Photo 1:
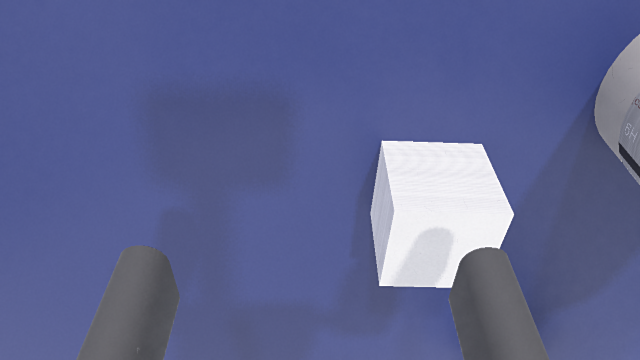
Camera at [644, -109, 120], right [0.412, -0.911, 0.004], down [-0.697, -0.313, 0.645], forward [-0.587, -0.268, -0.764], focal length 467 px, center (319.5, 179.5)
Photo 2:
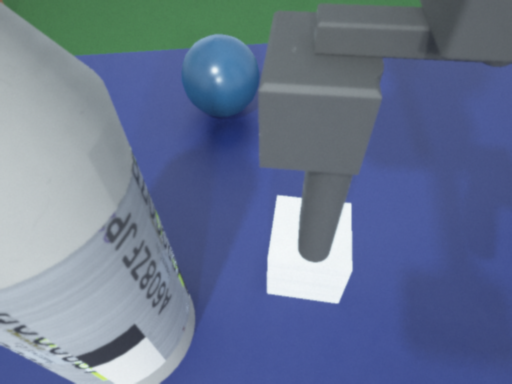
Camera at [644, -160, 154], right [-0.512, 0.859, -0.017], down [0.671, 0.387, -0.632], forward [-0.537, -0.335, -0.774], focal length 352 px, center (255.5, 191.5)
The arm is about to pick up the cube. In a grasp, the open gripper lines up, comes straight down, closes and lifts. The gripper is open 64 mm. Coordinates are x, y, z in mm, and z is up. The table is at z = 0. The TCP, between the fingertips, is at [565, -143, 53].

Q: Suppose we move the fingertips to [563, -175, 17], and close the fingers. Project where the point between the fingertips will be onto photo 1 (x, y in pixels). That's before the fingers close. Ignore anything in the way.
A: [406, 215]

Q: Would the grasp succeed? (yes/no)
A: yes

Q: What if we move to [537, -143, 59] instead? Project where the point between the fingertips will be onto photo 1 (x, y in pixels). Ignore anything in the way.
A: [270, 359]

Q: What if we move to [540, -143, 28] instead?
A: [281, 259]

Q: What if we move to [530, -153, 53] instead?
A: [294, 358]

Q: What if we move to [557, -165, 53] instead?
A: [380, 319]
